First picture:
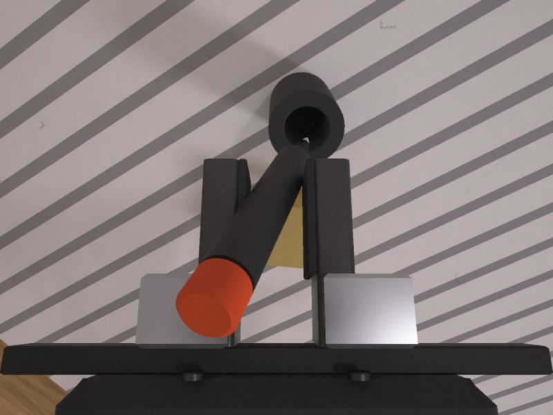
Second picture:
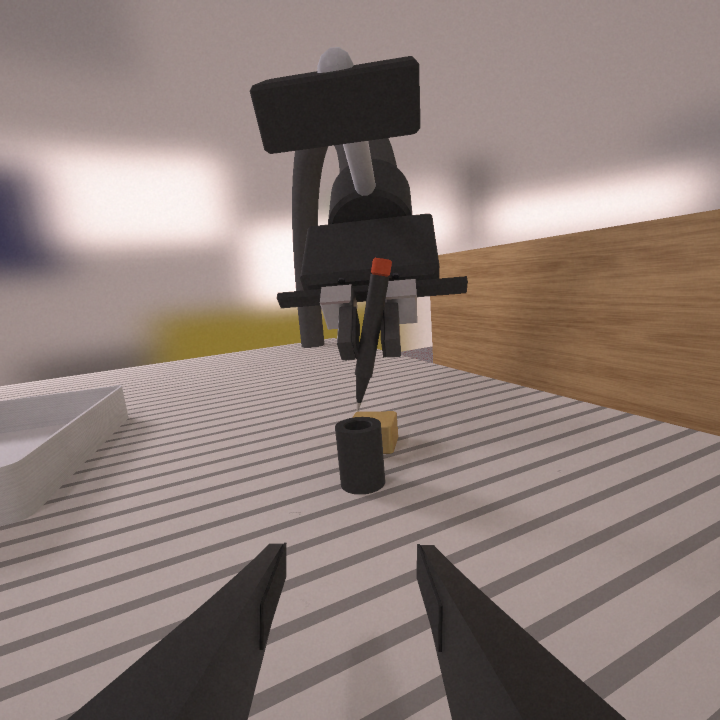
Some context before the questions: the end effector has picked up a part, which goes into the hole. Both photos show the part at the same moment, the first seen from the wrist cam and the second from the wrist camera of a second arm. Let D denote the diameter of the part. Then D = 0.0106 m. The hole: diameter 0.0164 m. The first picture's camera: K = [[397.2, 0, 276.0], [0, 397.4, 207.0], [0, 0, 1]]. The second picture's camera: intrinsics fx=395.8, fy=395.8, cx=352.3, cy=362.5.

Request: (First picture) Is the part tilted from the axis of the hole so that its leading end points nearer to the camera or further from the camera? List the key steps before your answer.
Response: Leading end at (306, 139)
50 mm back along its center line: (270, 202)
If it were straight, that would be at (321, 205)
The difference has a component of 11.4 px nearer to the camera
At about 3.75 px/mm, that's 11.4 / 3.75 = 3.0 mm
Its back end leans asin(3.0 / 50) = 3° that way, so its leading end points further from the camera
Answer: further
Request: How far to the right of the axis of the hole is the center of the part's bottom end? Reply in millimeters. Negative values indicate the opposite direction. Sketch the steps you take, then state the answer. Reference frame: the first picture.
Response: Leading end at (306, 139), hole at (306, 129)
Gap along the axis ≈ 8.3 mm
Pushed straight in, it lands at (305, 131)
Its miss has a component of 1.6 px to the left
Scale that way ≈ 2.76 px/mm
Offset = 1.6 / 2.76 = 0.6 mm
Answer: -0.6
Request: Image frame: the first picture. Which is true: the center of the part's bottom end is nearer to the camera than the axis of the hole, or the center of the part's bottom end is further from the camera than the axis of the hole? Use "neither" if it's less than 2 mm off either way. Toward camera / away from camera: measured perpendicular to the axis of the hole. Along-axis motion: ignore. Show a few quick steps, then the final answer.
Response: The first picture: leading end at (306, 139), hole at (306, 129)
The second picture: leading end at (357, 411), hole at (357, 424)
Let g be the gap along the axis, d the offset away from the first picture's camera, and s the offset to the right in the first picture
s ≈ -0.6 mm
In the first picture it looks 3.2 mm out along the axis: 0.3 g + 0.96 d + 0.01 s = 3.2
In the second picture it looks 8.1 mm out along the axis: 0.94 g + 0.35 d - 0.04 s = 8.1
Solving: g = 8.3 mm, d = 0.7 mm
Answer: neither
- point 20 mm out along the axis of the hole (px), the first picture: (310, 147)
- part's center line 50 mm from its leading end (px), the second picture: (371, 329)
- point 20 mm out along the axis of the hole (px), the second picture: (354, 392)
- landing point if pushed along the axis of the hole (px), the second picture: (358, 424)
